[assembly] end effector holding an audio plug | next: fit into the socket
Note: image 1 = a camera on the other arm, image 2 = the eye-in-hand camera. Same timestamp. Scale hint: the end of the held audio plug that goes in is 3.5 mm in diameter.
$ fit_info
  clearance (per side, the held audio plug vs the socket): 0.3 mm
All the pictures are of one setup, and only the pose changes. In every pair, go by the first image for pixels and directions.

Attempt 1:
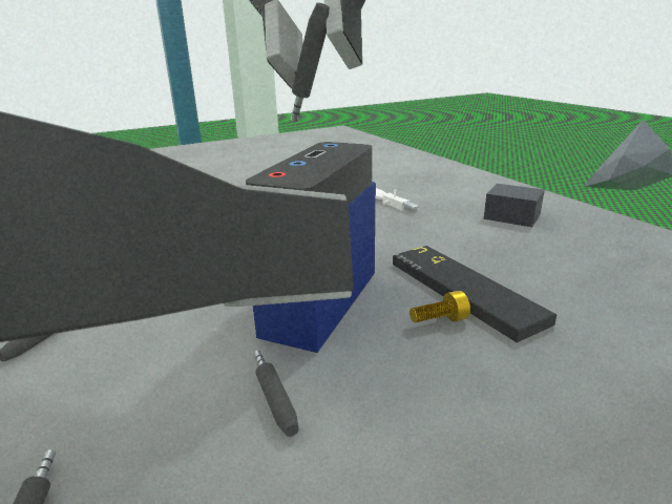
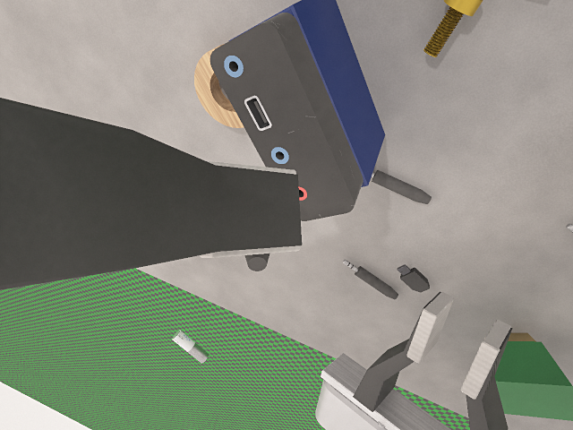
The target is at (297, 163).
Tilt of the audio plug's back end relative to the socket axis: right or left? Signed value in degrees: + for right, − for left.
16

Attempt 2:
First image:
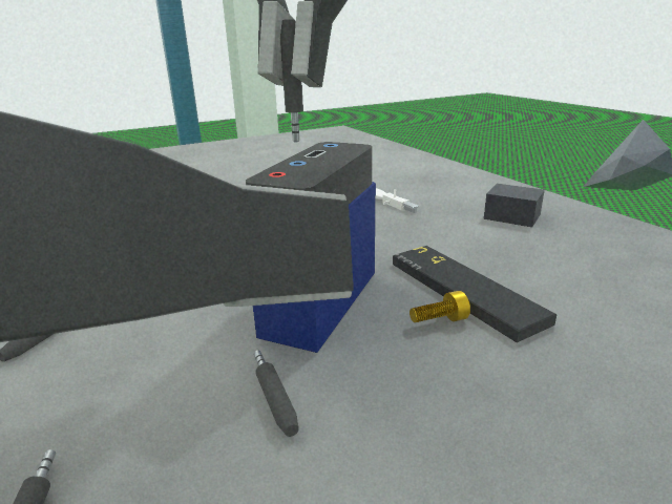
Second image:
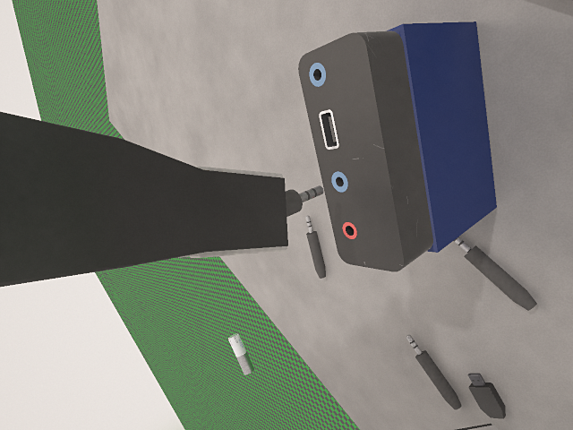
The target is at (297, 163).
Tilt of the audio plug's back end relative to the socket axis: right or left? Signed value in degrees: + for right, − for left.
0

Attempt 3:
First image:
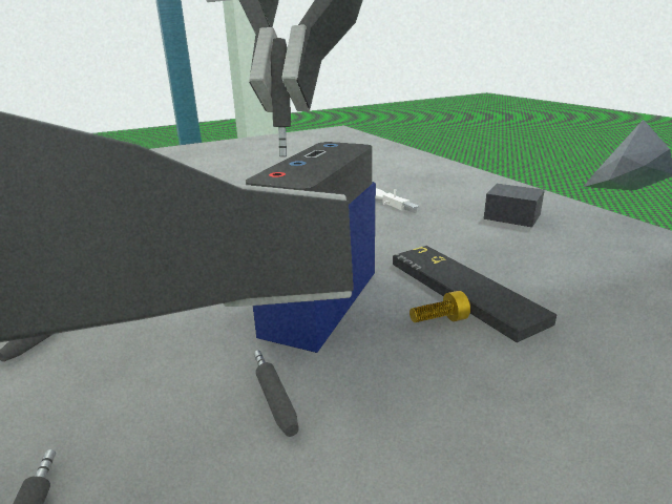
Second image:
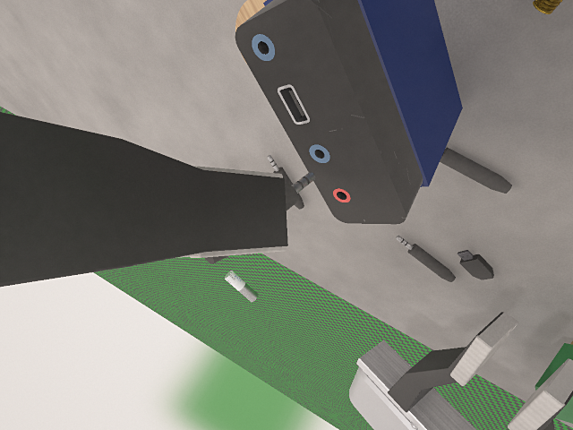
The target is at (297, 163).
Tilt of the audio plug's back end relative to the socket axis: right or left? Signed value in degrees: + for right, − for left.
2

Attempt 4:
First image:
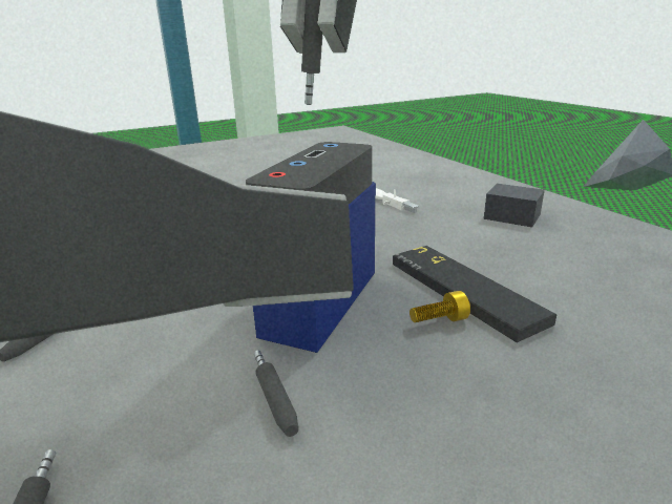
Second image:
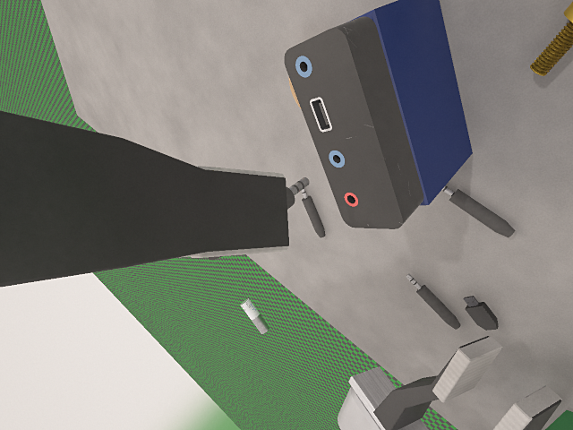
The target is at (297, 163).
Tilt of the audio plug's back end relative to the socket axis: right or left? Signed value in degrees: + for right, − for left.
7

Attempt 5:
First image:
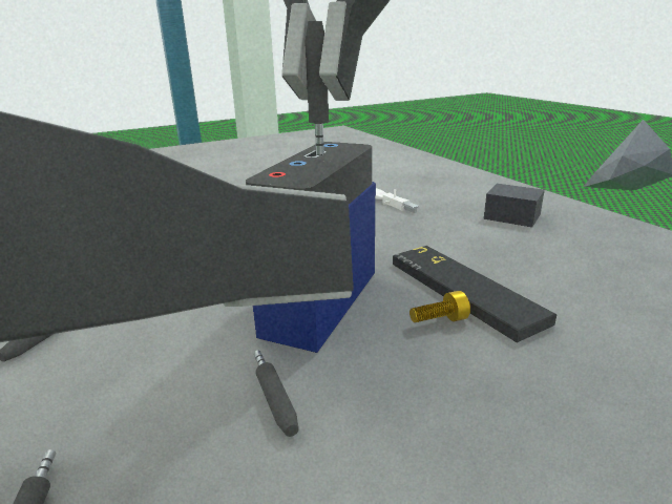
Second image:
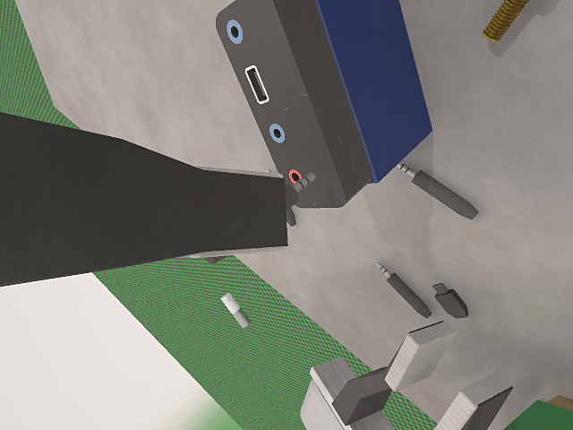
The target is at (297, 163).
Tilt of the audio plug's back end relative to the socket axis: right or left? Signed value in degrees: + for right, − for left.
0
